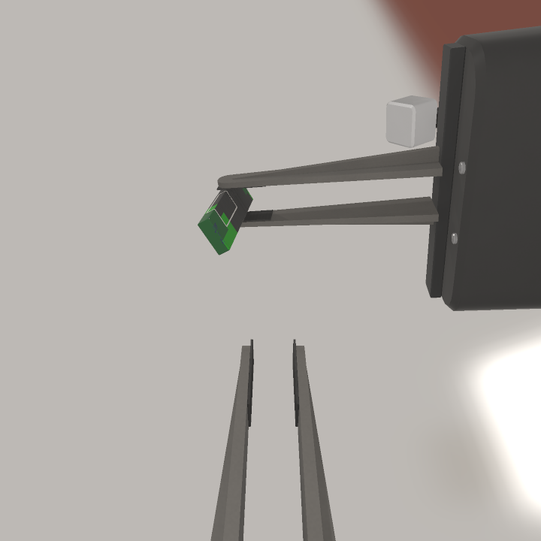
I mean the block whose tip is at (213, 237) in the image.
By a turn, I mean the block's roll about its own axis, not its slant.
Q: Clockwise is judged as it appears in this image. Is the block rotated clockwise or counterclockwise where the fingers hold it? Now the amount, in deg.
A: Counterclockwise, 24 degrees
